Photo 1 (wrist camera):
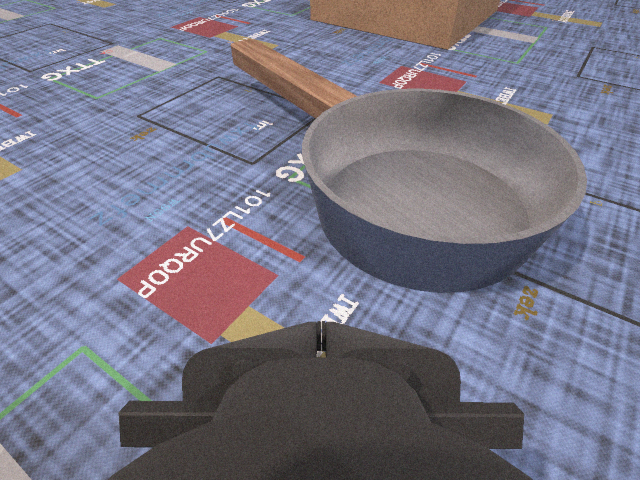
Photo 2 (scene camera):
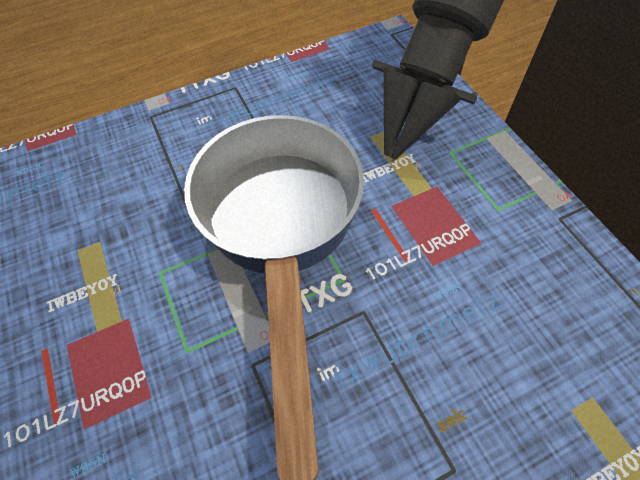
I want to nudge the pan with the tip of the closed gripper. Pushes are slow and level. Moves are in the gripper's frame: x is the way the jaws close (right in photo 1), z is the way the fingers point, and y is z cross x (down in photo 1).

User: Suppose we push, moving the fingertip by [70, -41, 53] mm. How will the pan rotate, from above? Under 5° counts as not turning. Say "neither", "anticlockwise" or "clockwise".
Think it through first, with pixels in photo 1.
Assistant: The push goes from [321, 328] to [458, 216].
In photo 1, it goes mostly right.
The center of mass is at [411, 178]. Projected to the push's height, it's at [410, 182].
The push's line passes below the center of mass.
Pushing right, below the center of mass, turns it counterclockwise.
Answer: anticlockwise

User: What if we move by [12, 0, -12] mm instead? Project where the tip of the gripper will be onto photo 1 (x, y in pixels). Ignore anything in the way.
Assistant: [354, 340]
